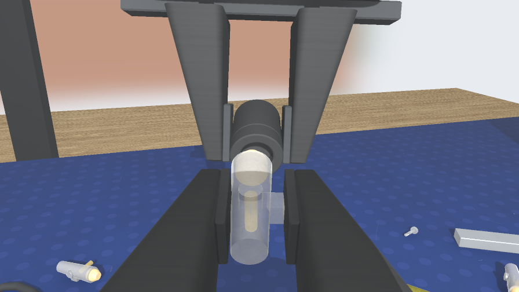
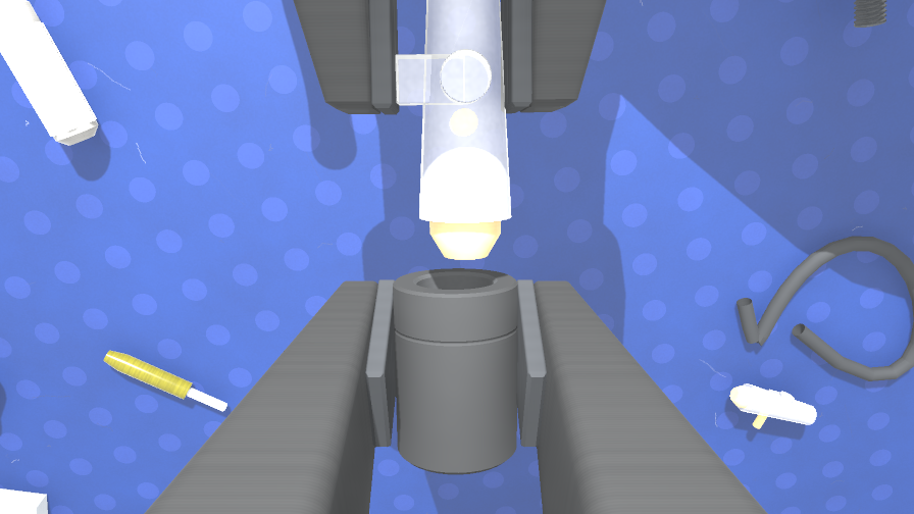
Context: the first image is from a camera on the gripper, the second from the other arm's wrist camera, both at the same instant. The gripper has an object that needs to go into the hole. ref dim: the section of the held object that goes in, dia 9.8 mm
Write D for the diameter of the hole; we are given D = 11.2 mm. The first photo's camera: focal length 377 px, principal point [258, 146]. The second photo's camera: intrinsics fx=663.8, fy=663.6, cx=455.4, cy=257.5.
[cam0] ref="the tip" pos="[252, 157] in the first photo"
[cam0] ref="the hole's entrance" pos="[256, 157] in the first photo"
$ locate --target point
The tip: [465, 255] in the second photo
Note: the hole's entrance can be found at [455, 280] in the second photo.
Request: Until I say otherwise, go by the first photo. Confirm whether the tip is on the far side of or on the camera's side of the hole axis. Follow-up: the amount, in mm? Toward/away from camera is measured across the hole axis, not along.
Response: Camera's side, 2.9 mm
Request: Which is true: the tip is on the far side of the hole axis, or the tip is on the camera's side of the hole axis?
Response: Camera's side
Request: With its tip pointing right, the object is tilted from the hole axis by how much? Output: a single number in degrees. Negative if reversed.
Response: 0
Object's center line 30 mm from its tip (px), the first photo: [250, 225]
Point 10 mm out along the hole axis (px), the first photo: [256, 175]
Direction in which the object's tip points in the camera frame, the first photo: [0.00, -0.55, 0.84]
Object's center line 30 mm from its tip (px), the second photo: [463, 29]
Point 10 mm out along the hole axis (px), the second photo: [454, 210]
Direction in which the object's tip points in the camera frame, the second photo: [0.01, 0.98, 0.18]
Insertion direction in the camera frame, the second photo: [0.01, 0.98, 0.18]
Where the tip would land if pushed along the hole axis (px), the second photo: [465, 284]
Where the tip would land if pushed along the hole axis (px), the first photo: [252, 150]
